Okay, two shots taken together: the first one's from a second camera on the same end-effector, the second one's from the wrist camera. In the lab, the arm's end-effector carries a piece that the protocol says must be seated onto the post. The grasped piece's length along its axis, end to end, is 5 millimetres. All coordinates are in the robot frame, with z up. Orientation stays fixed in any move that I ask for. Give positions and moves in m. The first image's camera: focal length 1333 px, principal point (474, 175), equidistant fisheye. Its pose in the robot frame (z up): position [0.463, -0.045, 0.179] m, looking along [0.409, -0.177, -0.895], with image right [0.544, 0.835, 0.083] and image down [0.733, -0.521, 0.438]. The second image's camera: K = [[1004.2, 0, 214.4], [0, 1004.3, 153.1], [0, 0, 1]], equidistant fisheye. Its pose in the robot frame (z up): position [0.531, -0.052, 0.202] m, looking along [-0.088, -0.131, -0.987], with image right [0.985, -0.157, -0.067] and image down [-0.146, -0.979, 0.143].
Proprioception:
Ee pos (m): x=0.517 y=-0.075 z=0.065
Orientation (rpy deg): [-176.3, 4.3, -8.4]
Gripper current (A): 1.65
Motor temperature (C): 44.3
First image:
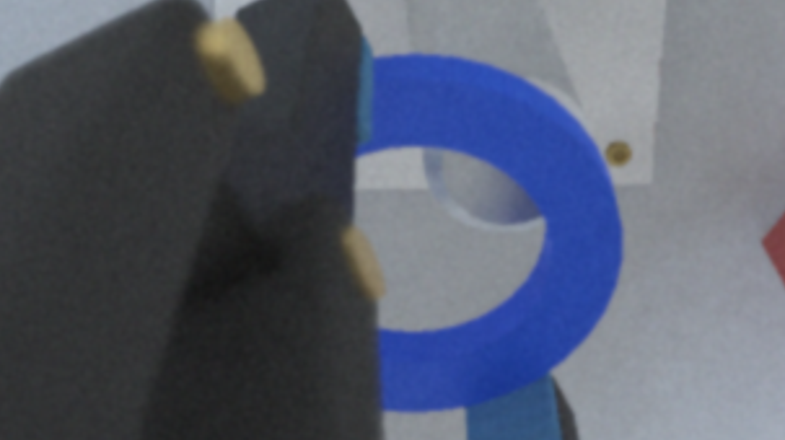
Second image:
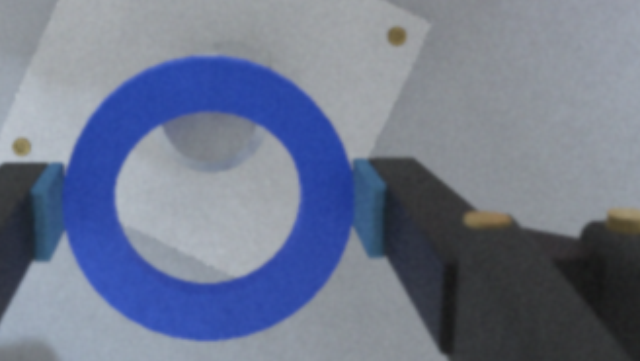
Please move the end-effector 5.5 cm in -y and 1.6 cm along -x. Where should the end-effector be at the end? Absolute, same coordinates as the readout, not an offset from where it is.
x=0.501 y=-0.130 z=0.065

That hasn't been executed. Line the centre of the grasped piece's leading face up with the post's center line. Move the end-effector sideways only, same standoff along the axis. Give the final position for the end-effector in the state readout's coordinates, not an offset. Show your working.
Now at x=0.517 y=-0.075 z=0.065
Move by x=0.002 y=0.011 z=0.000
x: 0.517 + 0.002 = 0.519
y: -0.075 + 0.011 = -0.064
z: 0.065 + 0.000 = 0.065
=> x=0.519 y=-0.064 z=0.065
